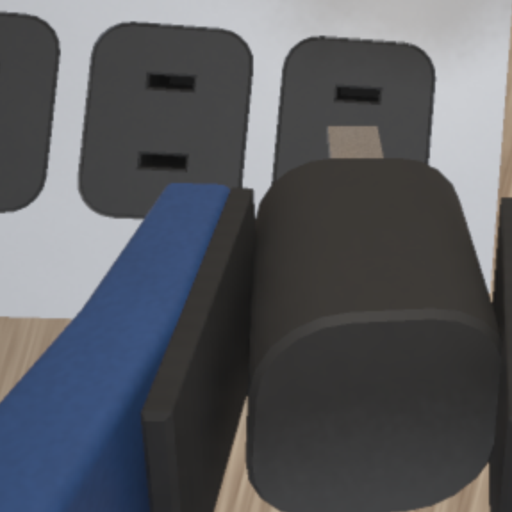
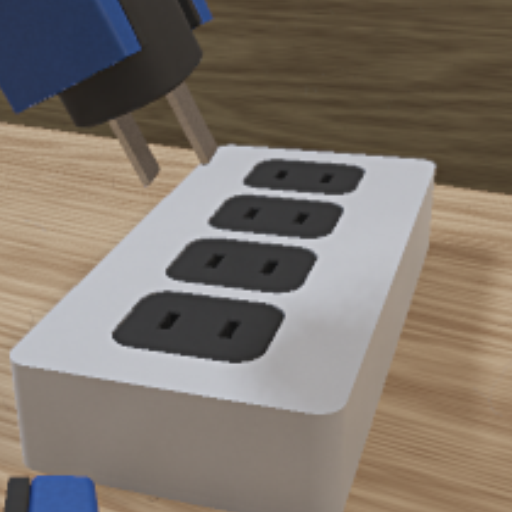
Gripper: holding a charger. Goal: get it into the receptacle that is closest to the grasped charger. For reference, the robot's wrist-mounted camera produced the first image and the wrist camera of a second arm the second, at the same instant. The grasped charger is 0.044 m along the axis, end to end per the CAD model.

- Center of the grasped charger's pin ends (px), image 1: x=348, y=172
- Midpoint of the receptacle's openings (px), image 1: x=354, y=133
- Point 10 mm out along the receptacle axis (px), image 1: x=353, y=138
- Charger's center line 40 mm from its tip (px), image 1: x=376, y=389
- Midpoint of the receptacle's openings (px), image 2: x=199, y=324
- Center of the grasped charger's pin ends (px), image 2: x=181, y=168
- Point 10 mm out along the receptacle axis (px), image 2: x=197, y=278
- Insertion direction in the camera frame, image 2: [0.04, 0.90, 0.43]
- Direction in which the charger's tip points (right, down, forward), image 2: [0.46, 0.81, 0.37]
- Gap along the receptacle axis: 32.5 mm
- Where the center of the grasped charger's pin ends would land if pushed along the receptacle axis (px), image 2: x=187, y=323
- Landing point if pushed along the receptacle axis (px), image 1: x=355, y=147

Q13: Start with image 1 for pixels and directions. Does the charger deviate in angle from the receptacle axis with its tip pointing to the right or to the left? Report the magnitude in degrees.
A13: Left, 6°

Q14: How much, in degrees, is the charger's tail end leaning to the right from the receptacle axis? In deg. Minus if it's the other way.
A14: 6

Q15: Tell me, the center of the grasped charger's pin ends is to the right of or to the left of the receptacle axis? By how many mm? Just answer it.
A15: Right, 0.1 mm

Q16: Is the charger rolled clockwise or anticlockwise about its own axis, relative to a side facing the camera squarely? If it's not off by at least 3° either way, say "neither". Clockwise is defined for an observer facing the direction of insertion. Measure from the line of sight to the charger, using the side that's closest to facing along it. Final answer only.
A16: Clockwise

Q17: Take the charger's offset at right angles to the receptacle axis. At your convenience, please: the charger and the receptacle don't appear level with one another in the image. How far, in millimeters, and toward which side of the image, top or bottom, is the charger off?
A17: Toward the bottom, 2.4 mm

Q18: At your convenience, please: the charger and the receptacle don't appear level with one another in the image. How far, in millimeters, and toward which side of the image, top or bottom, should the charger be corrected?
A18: Toward the top, 2.4 mm

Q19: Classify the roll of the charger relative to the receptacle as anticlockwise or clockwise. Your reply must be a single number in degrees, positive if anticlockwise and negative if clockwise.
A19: 1

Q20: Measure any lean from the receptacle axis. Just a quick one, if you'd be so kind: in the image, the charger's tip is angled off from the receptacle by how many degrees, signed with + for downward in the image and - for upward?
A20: -24°

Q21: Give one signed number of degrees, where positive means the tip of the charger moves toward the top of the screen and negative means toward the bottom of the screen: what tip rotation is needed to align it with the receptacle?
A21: -24
